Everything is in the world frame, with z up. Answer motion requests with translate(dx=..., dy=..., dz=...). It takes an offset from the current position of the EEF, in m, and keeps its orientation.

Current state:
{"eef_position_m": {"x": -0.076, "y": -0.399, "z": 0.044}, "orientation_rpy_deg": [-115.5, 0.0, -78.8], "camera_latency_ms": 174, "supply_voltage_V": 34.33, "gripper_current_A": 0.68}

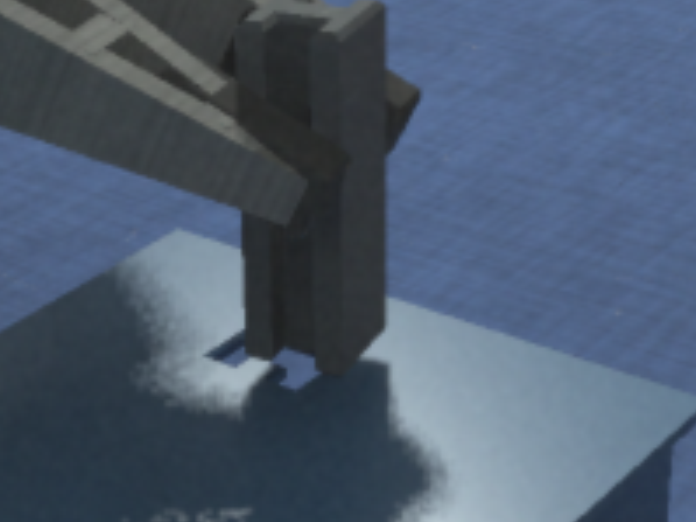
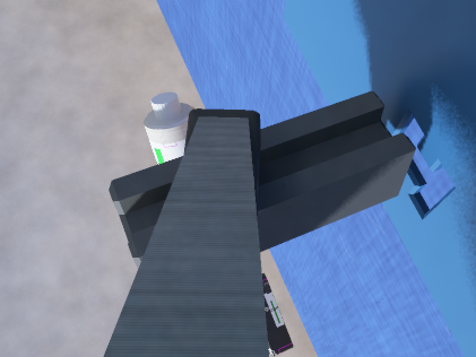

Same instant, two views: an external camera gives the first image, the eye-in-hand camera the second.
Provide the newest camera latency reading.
174 ms
